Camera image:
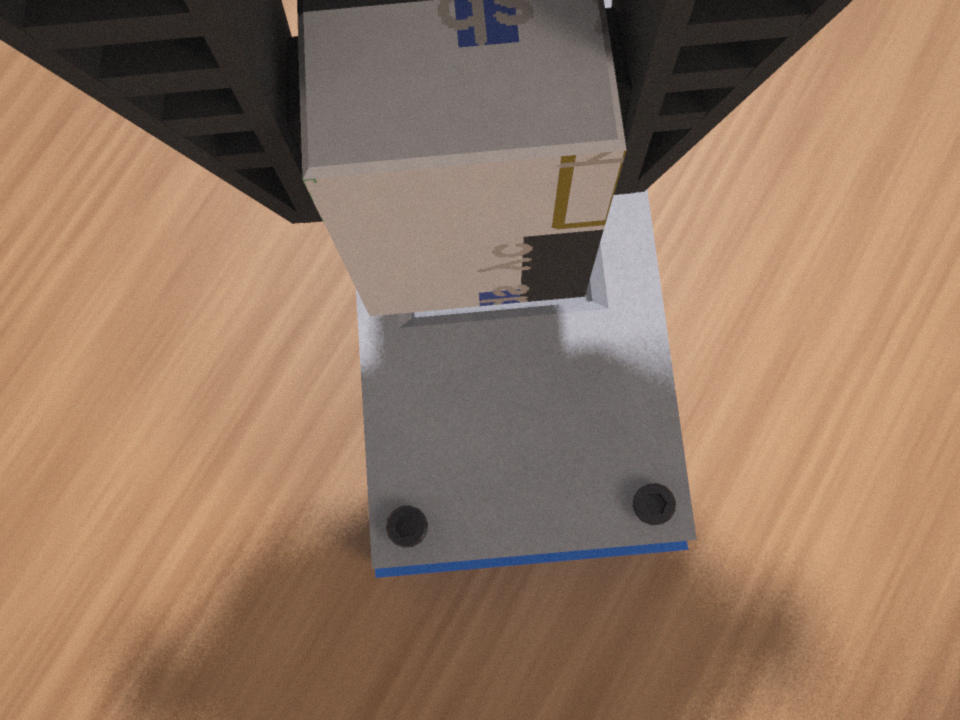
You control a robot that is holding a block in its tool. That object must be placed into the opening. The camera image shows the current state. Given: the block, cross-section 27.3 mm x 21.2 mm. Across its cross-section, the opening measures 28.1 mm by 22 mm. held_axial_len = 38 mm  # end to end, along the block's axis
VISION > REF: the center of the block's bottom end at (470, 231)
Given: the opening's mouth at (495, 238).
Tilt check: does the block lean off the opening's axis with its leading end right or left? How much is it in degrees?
0°
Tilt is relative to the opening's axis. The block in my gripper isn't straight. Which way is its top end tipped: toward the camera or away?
Away from the camera.
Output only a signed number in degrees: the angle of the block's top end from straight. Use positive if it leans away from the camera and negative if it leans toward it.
3
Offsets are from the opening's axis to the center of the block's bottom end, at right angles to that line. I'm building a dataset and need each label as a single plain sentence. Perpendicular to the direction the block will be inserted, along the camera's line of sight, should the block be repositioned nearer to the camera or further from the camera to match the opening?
It should be repositioned further from the camera.
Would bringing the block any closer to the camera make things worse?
Yes
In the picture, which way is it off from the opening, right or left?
left
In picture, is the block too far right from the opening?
No
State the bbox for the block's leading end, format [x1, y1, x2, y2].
[367, 155, 578, 312]
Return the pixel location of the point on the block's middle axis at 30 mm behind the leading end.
(458, 101)
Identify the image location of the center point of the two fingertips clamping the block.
(464, 170)
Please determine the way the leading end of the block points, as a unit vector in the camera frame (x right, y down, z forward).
[0.03, 0.26, 0.96]
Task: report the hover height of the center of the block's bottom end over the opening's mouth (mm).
20.0 mm
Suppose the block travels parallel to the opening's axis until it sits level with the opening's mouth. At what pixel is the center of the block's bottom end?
(474, 279)
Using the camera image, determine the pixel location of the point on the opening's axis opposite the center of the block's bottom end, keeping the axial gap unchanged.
(495, 184)
